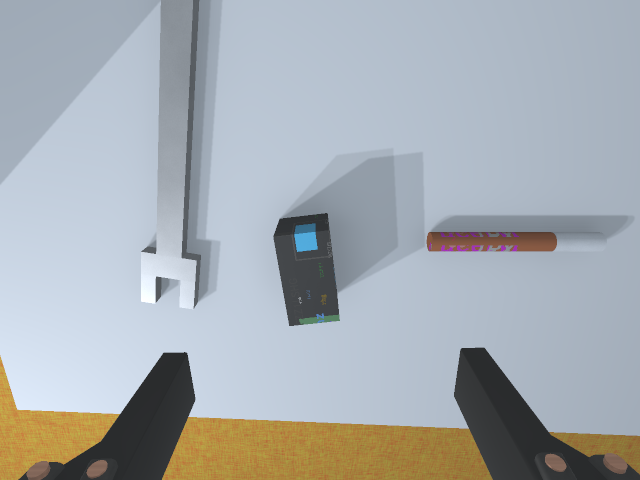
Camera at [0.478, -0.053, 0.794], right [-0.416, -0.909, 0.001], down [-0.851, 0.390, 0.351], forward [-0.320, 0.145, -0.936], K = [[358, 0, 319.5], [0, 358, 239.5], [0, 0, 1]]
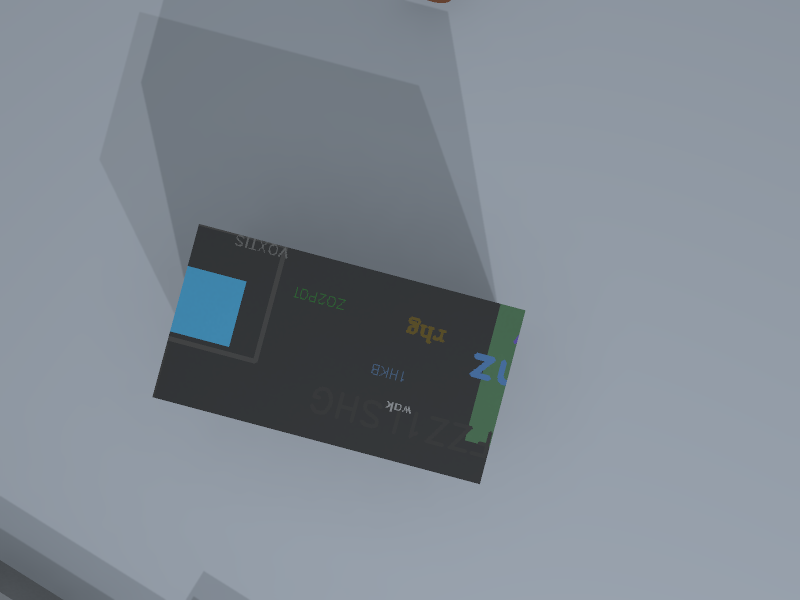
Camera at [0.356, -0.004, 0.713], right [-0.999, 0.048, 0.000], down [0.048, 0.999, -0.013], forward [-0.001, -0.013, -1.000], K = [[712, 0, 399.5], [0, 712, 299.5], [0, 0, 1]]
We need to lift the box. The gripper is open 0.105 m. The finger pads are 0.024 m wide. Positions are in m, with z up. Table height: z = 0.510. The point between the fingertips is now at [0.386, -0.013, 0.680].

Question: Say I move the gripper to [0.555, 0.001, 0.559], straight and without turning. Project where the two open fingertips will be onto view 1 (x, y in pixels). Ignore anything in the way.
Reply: [83, 18] and [268, 14]

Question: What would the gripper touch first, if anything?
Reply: Nothing

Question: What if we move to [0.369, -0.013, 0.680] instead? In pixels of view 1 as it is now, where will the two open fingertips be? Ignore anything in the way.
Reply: [214, 408] and [469, 404]

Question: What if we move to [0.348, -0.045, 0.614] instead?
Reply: [310, 326] and [488, 324]
